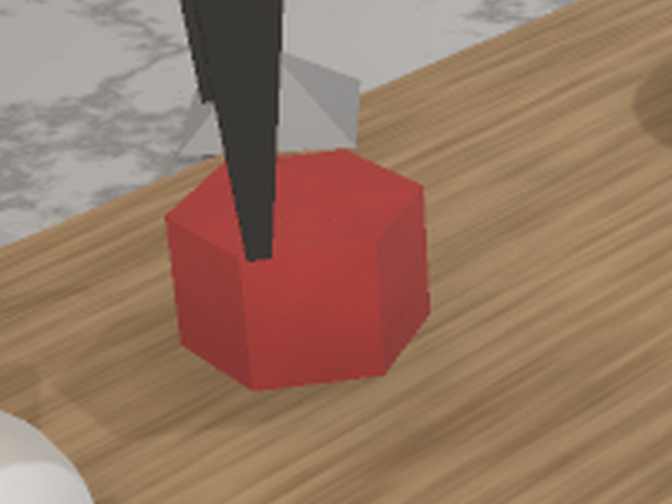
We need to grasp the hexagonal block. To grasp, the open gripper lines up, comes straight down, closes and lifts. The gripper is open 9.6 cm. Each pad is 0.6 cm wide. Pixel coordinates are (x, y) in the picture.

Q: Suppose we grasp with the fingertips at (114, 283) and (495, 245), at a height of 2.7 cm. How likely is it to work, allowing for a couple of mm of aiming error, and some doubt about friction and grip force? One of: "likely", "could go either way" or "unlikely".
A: could go either way
